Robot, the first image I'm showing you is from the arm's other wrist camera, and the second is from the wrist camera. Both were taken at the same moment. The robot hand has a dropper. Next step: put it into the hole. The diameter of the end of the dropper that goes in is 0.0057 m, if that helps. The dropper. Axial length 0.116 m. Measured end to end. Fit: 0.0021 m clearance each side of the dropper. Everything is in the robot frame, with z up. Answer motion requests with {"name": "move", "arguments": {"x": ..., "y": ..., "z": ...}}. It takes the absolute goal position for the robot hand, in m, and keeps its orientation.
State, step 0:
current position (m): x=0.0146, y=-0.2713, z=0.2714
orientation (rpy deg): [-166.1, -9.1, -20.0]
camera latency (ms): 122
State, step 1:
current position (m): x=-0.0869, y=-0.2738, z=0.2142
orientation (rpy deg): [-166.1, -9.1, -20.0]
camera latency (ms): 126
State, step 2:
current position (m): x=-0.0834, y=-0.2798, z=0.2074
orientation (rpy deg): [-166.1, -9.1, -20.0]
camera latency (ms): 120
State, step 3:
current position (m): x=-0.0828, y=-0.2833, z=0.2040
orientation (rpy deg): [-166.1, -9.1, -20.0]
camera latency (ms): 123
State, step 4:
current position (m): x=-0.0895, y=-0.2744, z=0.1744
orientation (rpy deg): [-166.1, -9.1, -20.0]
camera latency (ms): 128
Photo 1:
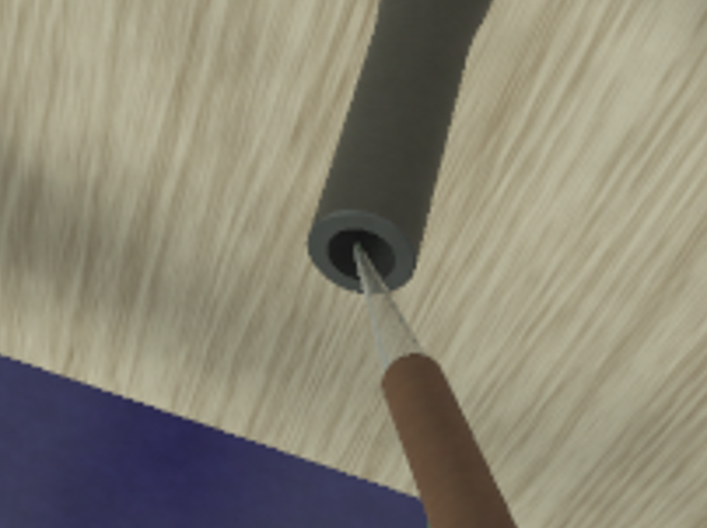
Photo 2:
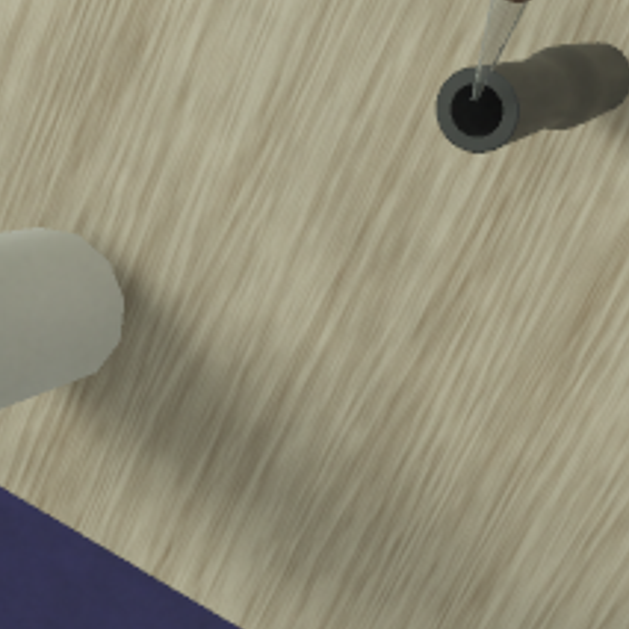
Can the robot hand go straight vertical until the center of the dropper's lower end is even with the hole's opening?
{"name": "move", "arguments": {"x": -0.0895, "y": -0.2744, "z": 0.1738}}

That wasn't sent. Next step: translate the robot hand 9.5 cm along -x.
{"name": "move", "arguments": {"x": -0.1845, "y": -0.2744, "z": 0.1744}}

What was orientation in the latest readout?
[-166.1, -9.1, -20.0]
